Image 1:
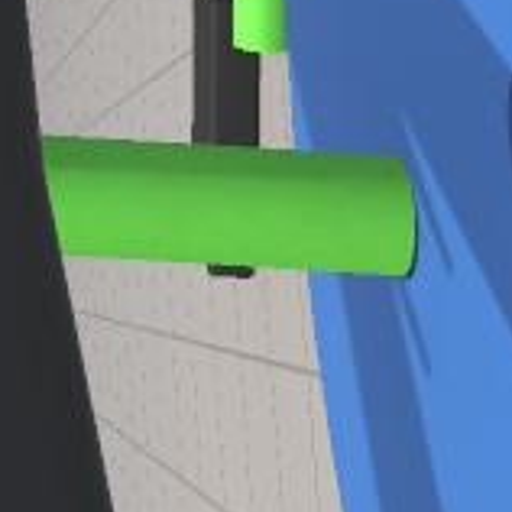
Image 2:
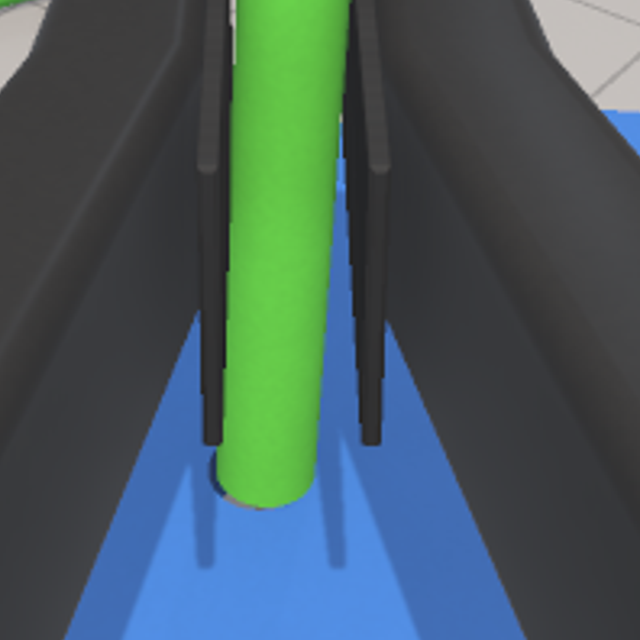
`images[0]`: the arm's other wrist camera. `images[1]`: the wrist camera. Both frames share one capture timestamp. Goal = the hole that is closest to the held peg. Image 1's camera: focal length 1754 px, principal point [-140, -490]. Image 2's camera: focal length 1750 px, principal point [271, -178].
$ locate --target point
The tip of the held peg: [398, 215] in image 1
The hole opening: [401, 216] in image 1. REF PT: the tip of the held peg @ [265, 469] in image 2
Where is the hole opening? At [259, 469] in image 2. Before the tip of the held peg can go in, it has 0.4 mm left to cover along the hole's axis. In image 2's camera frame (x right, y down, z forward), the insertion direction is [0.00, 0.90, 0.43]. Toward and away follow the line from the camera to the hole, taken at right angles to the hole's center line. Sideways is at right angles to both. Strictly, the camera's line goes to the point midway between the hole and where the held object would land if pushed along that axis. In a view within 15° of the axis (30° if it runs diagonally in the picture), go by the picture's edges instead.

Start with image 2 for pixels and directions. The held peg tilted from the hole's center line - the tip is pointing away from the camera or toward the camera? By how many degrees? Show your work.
Tip at [265, 469]
30 mm back along its center line: [283, 161]
If it were straight, that would be at [264, 167]
The difference has a component of 6.5 px away from the camera
At about 8.26 px/mm, that's 6.5 / 8.26 = 0.8 mm
Its back end leans asin(0.8 / 30) = 2° that way, so its tip points toward the camera
Answer: toward, 2°
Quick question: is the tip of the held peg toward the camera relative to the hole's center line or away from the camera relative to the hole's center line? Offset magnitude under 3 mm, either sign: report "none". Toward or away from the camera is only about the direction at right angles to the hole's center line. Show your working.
Image 2: tip at [265, 469], hole at [259, 469]
Image 1: tip at [398, 215], hole at [401, 216]
Let g be the gap along the axis, d the offset away from image 2's camera, and s the offset to the right in image 2
s ≈ 0.5 mm
In image 2 it looks 0.0 mm out along the axis: 0.69 g + 0.72 d = 0.0
In image 1 it looks 0.2 mm out along the axis: 0.97 g + 0.17 d - 0.19 s = 0.2
Solving: g = 0.4 mm, d = -0.4 mm
Answer: none
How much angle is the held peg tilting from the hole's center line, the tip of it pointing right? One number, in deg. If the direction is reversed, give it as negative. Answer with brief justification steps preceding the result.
Tip at [265, 469]
30 mm back along its center line: [283, 161]
If it were straight, that would be at [264, 167]
The difference has a component of 18.9 px right
At about 13.55 px/mm, that's 18.9 / 13.55 = 1.4 mm
Its back end leans asin(1.4 / 30) = 3° that way, so its tip points left
Answer: -3
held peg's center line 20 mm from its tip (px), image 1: [120, 198]
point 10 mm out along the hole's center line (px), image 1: [262, 215]
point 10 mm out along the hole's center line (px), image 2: [259, 375]
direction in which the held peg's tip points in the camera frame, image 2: [-0.05, 0.91, 0.41]
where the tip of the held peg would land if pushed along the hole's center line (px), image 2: [265, 472]
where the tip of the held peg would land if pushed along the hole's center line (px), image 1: [403, 215]
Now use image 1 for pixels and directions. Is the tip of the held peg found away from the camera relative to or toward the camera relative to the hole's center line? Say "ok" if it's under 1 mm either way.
ok
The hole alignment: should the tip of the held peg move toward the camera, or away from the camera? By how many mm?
away, 0.6 mm
